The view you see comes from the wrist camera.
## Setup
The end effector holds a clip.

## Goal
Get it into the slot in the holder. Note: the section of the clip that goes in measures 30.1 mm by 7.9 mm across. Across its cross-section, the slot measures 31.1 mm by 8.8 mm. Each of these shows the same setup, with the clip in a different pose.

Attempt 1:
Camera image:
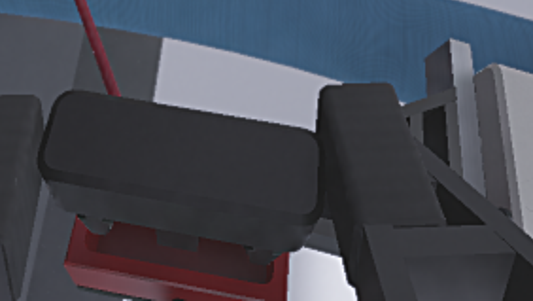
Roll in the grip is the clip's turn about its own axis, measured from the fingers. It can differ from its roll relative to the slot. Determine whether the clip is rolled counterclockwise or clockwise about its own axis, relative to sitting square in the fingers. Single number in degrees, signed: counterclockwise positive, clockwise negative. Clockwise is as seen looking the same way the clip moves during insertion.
-11
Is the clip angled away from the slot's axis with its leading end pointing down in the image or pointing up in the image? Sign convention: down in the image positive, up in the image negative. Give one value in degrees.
0
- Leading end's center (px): [181, 219]
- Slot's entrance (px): [180, 236]
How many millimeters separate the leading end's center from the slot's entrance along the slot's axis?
Hard to tell from nearly end-on: about 7 to 21 mm. A side view would help.

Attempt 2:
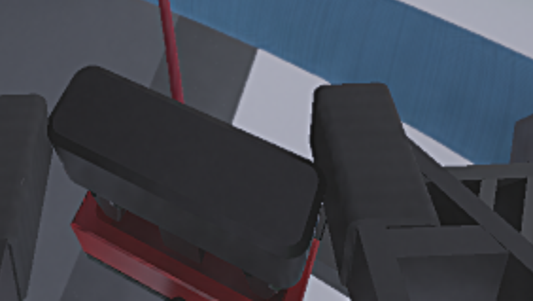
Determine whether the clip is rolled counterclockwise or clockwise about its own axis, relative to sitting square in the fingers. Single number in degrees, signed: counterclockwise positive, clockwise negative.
-27
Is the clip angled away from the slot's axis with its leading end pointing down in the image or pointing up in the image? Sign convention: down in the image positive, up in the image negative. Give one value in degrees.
+2
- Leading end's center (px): [193, 228]
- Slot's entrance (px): [193, 232]
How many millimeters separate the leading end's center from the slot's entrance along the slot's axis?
Hard to tell from nearly end-on: about 0 to 11 mm. A side view would help.

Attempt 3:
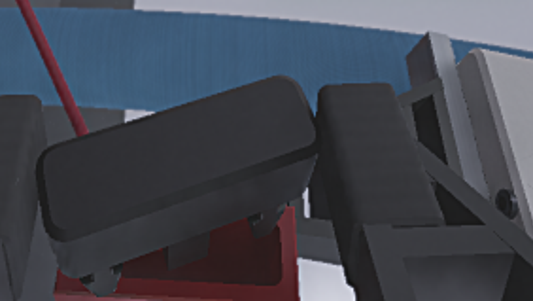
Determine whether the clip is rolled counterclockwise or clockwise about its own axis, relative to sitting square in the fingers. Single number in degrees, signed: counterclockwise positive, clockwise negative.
+16
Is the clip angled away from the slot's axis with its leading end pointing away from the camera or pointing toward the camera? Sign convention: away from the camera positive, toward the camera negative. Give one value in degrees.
+2
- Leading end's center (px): [179, 236]
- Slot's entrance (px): [179, 247]
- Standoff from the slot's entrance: 3.2 mm

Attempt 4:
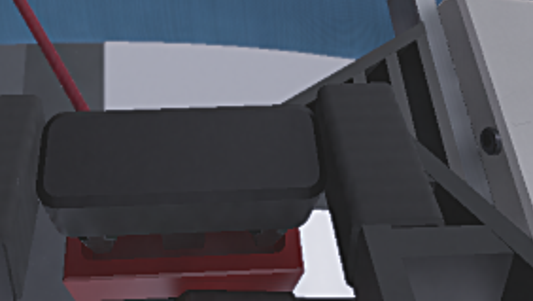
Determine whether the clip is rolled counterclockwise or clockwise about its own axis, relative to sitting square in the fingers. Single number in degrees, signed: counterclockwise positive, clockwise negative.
0
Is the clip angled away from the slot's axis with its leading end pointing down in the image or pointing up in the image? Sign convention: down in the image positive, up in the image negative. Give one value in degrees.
0
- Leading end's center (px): [183, 220]
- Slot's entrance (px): [183, 223]
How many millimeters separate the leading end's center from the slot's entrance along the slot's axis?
Hard to tell from nearly end-on: about 0 to 11 mm. A side view would help.

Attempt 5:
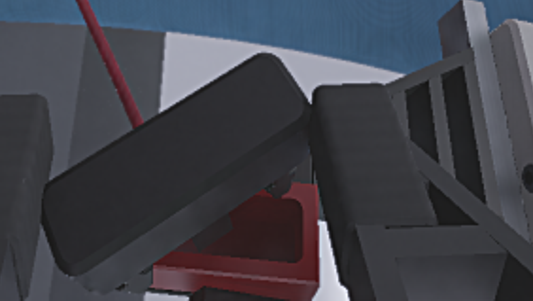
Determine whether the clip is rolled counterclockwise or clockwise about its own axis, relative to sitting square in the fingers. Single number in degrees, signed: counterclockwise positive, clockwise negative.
+27
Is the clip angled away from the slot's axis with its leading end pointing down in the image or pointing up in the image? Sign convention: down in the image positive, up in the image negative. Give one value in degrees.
-1
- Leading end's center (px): [203, 215]
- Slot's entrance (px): [203, 221]
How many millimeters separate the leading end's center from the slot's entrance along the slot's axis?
Hard to tell from nearly end-on: about 0 to 13 mm. A side view would help.

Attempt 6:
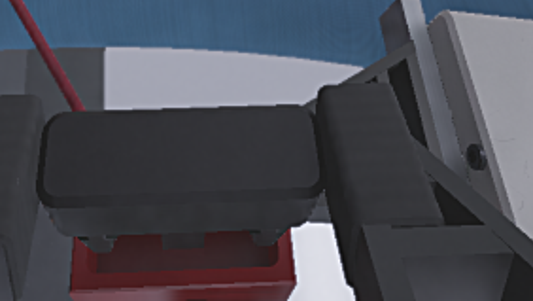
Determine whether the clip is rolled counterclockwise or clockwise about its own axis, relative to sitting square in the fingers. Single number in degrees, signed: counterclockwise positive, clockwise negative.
0
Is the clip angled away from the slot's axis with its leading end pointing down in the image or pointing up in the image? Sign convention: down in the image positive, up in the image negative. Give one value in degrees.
0
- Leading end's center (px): [182, 219]
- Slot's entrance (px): [182, 238]
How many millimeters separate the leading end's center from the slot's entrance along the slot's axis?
Hard to tell from nearly end-on: about 6 to 21 mm. A side view would help.

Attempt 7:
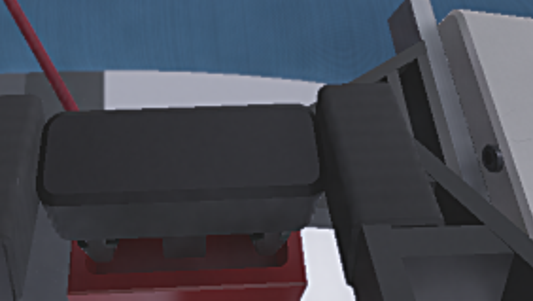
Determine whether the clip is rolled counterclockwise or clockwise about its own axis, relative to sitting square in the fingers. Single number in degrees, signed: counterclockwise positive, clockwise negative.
0
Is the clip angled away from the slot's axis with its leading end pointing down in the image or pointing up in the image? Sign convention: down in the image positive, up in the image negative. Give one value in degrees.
0
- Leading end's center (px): [184, 228]
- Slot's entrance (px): [186, 237]
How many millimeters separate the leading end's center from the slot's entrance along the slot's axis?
Hard to tell from nearly end-on: about 0 to 14 mm. A side view would help.

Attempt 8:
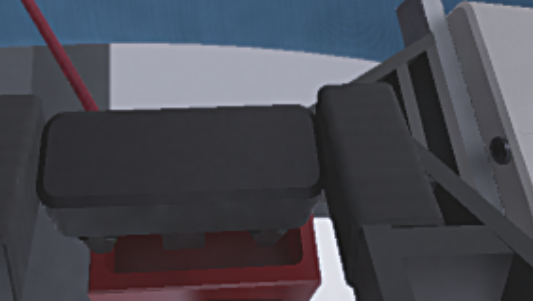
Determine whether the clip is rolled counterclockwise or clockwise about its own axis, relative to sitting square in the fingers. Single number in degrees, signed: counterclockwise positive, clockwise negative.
0
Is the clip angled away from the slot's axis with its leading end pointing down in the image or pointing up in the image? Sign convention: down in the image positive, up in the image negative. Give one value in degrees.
0
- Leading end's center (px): [183, 220]
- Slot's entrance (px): [203, 236]
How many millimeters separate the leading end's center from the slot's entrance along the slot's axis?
Hard to tell from nearly end-on: about 3 to 17 mm. A side view would help.
